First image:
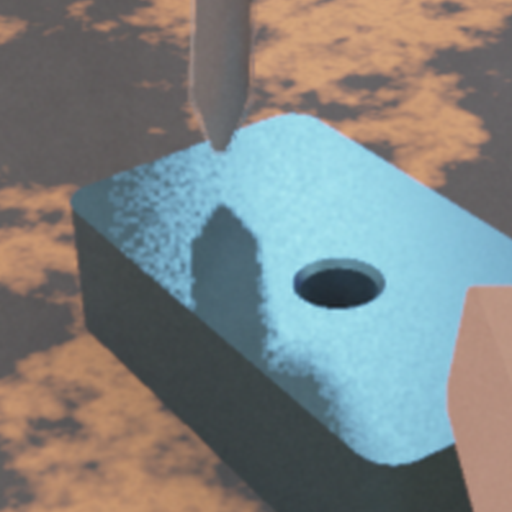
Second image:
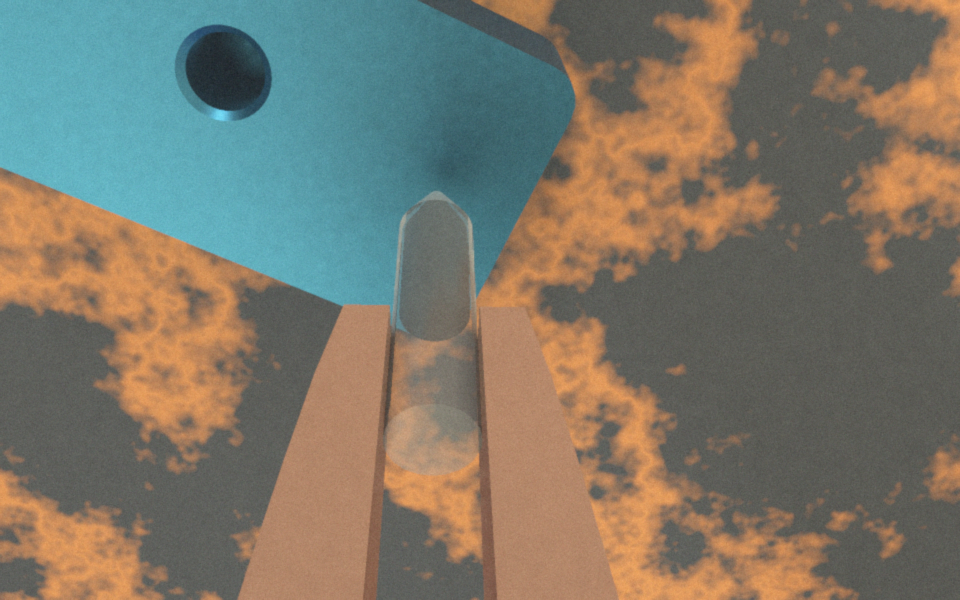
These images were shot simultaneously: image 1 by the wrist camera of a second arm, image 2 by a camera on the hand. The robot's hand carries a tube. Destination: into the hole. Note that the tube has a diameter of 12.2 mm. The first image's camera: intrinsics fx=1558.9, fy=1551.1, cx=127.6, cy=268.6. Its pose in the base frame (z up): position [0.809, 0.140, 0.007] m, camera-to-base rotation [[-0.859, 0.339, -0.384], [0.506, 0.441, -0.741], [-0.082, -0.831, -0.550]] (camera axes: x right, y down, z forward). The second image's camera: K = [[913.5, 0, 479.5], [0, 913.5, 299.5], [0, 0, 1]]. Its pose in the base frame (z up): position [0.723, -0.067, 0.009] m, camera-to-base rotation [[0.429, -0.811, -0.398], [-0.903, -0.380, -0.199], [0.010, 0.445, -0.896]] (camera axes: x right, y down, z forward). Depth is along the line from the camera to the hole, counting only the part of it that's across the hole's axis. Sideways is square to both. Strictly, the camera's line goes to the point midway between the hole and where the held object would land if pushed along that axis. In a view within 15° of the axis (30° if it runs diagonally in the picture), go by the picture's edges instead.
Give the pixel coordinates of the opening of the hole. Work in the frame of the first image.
[338, 282]
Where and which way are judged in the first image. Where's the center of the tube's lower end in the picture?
[219, 153]
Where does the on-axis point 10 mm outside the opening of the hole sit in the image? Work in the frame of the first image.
[338, 235]
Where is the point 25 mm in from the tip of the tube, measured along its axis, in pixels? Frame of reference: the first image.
[222, 28]
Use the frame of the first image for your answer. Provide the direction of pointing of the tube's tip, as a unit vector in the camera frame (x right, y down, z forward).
[0.00, 0.91, 0.42]
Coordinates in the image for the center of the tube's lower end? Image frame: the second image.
[436, 198]
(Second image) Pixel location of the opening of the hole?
[223, 74]
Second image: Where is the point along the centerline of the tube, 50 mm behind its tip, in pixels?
[433, 389]
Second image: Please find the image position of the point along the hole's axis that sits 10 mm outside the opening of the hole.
[208, 87]
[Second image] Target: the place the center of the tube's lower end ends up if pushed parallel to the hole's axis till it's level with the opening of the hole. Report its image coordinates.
[437, 185]
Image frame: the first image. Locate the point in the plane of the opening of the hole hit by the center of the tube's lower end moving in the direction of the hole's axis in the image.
[221, 183]
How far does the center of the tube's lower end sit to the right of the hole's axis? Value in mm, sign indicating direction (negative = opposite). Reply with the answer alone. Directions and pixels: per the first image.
-20.9
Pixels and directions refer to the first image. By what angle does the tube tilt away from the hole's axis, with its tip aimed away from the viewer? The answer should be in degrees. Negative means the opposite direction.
-9
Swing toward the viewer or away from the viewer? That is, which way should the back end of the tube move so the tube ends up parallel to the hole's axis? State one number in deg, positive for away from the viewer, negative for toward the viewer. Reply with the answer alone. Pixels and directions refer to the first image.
-9
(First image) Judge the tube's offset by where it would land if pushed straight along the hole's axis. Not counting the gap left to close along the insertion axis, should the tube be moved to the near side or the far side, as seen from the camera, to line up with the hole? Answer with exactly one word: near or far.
near
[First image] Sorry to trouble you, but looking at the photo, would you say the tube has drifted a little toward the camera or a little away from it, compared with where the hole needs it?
away
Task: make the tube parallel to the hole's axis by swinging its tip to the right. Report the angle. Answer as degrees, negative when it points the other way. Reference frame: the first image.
4
